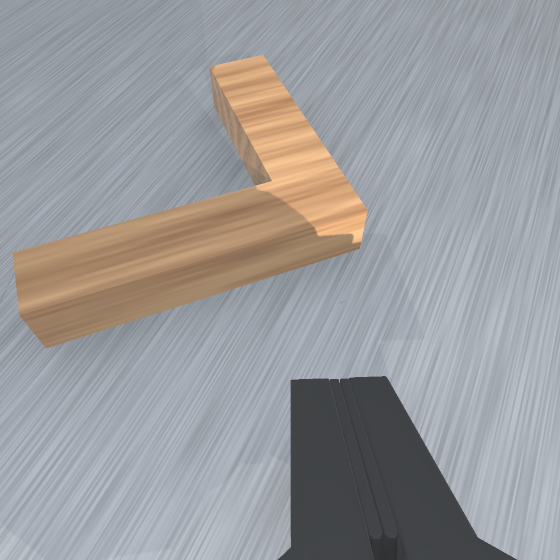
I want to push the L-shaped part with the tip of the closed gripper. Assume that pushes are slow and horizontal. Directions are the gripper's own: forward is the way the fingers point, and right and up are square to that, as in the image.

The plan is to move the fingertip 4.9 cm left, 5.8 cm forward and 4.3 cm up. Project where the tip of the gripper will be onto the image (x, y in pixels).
(141, 188)

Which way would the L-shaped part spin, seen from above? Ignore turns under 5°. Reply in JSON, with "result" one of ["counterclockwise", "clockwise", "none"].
{"result": "clockwise"}
